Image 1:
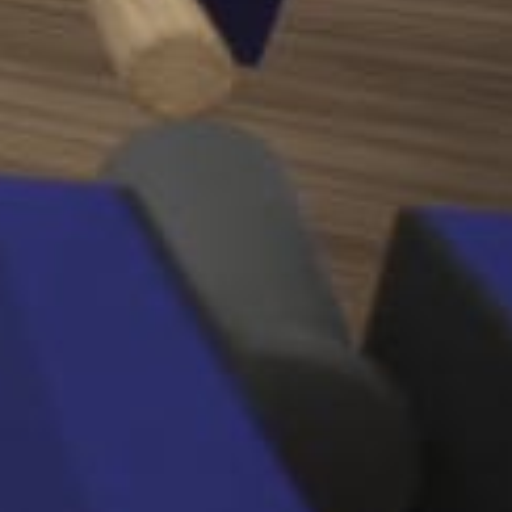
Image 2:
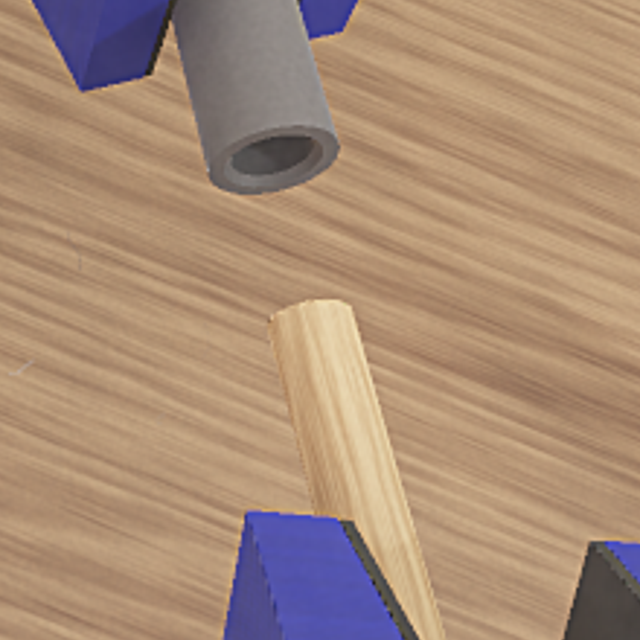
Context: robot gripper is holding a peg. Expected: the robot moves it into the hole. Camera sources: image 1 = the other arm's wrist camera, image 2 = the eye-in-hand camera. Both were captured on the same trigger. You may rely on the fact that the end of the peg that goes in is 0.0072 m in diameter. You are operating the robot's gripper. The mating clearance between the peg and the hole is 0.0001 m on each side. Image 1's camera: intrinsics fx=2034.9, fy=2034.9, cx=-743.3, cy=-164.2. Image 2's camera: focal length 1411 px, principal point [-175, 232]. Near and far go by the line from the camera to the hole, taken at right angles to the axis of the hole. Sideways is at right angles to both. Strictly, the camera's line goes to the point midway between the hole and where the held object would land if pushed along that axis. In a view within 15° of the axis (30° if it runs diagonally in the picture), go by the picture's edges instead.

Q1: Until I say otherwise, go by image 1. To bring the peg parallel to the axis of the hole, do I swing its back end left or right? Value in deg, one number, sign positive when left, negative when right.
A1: -5

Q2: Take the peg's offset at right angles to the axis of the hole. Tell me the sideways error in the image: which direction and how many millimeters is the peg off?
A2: Right, 1.4 mm

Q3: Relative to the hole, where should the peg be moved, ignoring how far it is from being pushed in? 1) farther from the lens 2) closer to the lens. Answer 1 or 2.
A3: 1

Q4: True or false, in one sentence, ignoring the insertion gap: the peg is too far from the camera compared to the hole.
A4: False, it is not too far from the camera.
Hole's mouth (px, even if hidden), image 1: [191, 202]
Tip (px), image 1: [179, 76]
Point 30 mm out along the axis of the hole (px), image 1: [138, 8]
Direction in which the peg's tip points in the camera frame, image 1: [-0.23, 0.25, -0.94]
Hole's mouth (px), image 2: [273, 161]
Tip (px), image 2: [307, 312]
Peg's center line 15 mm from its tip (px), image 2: [353, 482]
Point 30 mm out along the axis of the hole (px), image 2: [355, 469]
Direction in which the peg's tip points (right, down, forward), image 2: [-0.12, -0.91, 0.40]
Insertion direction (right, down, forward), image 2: [-0.07, -0.87, 0.49]
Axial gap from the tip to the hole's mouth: 16.1 mm
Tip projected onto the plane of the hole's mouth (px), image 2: [266, 155]
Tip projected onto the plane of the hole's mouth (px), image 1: [212, 188]

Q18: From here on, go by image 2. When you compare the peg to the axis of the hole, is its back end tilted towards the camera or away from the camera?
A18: Away

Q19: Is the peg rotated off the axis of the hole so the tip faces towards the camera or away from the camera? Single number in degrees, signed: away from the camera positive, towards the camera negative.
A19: -6
